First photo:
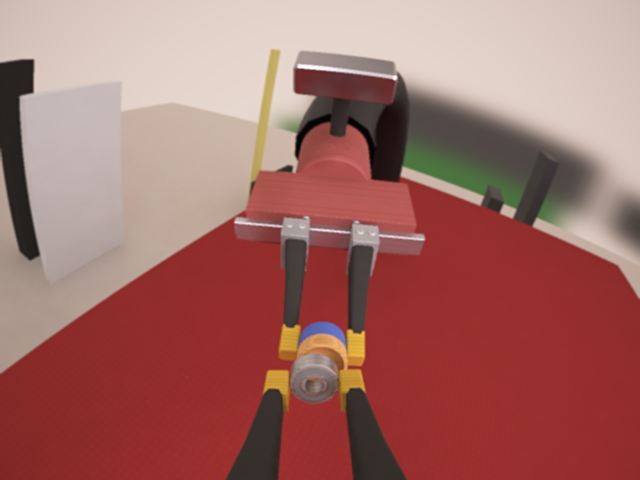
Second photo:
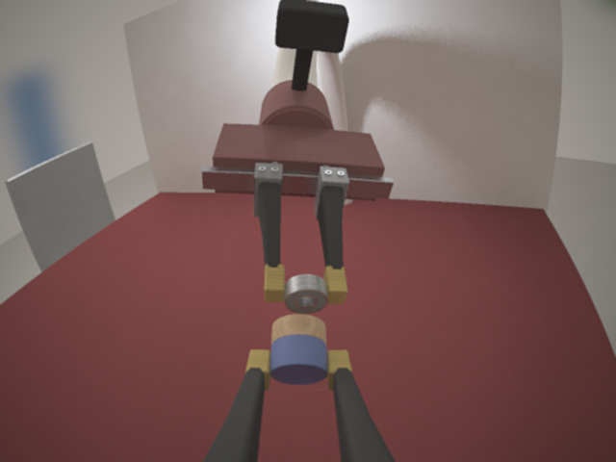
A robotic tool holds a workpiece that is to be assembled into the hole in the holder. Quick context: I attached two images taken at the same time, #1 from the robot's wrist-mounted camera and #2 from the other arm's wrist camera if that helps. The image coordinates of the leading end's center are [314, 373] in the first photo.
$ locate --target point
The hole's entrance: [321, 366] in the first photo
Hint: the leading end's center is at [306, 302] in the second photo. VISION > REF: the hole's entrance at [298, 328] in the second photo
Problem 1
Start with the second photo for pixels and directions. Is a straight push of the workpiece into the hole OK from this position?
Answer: No. Tilt the workpiece's back end 2 degrees to the right, pivoting on its leading end. Move the workpiece 4 mm to the left and 3 mm further from the camera. Then slide it straight in.
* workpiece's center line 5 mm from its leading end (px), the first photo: [314, 379]
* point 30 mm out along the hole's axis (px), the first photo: [320, 404]
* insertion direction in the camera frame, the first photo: [0.02, -0.22, 0.97]
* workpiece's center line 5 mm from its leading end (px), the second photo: [305, 293]
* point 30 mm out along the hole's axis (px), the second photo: [299, 277]
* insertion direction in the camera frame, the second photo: [0.01, 0.70, -0.72]
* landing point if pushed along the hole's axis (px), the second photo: [306, 324]
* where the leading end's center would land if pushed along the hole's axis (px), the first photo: [315, 359]
